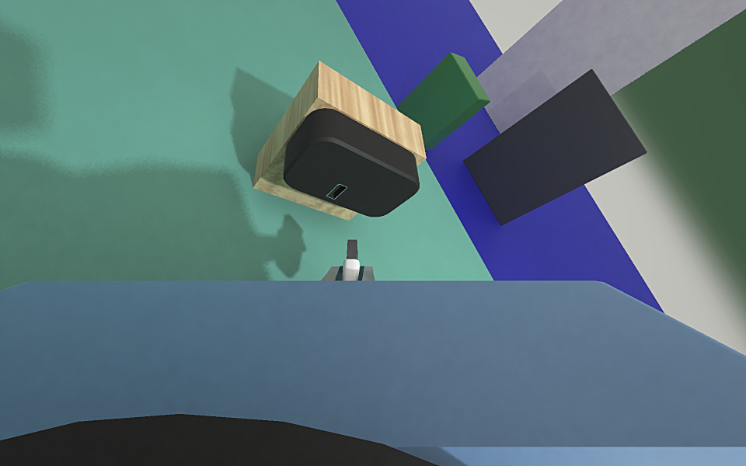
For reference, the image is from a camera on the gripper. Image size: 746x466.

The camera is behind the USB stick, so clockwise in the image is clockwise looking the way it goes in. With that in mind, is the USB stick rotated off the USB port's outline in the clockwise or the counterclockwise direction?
It's rotated off in the counterclockwise direction.
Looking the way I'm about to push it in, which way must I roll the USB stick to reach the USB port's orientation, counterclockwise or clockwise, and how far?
Clockwise, 38°.
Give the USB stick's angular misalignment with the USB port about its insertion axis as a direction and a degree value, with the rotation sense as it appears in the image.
anticlockwise 38 deg
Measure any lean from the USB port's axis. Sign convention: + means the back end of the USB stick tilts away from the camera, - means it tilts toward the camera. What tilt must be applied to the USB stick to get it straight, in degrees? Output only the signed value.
+5
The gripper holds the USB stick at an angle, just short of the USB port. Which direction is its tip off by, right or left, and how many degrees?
Right, 4 degrees
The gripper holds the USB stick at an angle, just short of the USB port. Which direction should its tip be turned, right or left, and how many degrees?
Left, 4 degrees
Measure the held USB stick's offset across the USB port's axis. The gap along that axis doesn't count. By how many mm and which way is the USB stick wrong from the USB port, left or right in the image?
7.9 mm right
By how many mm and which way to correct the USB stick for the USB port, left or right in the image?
7.9 mm left
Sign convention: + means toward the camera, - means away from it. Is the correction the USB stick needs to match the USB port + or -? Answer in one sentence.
The correction is +.
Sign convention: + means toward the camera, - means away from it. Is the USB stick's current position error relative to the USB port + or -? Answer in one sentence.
The error is -.
